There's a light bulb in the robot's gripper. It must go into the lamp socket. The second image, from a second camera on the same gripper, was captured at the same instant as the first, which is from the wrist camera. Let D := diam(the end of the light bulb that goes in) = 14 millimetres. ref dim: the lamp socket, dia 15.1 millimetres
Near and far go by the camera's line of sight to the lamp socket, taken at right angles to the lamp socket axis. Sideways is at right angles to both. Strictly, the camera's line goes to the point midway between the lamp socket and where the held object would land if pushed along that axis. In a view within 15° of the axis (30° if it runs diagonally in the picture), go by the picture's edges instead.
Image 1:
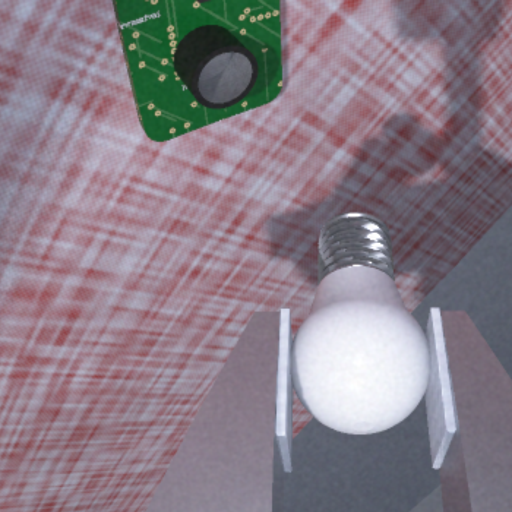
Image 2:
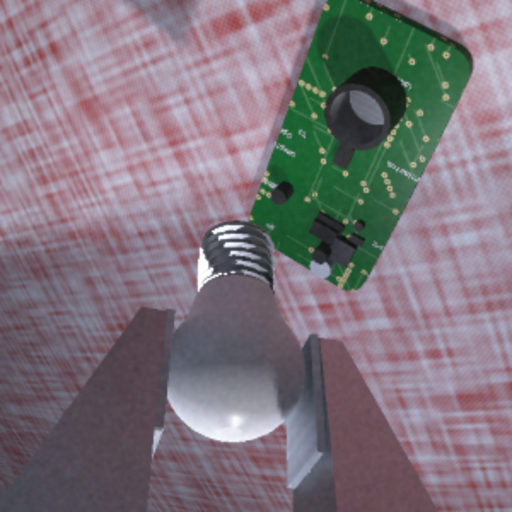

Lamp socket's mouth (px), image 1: (225, 78)
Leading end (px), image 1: (354, 236)
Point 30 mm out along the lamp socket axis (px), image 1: (276, 136)
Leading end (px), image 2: (237, 244)
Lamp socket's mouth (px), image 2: (356, 117)
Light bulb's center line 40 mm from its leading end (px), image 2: (232, 431)
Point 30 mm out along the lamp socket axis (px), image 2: (309, 164)
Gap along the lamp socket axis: 65.3 mm
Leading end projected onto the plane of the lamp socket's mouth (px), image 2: (361, 119)
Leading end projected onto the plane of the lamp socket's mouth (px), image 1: (221, 79)

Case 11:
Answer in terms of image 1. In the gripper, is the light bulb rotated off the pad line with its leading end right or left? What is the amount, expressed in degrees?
0.0 deg

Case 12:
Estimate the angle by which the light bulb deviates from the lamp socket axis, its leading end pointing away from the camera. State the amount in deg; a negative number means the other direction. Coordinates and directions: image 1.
+17.4

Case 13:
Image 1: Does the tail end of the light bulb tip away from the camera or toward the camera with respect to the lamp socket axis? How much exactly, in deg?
Toward, 17.4 deg

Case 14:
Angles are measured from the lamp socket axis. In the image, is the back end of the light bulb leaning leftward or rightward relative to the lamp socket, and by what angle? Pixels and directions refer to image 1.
Leftward, 25.5°

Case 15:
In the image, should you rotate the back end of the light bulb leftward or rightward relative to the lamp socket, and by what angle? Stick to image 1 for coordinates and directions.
Rightward, 25.5°

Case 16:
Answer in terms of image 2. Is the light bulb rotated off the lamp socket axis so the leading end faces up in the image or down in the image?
Up

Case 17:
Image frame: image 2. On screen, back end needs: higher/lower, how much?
Higher, 29.5°
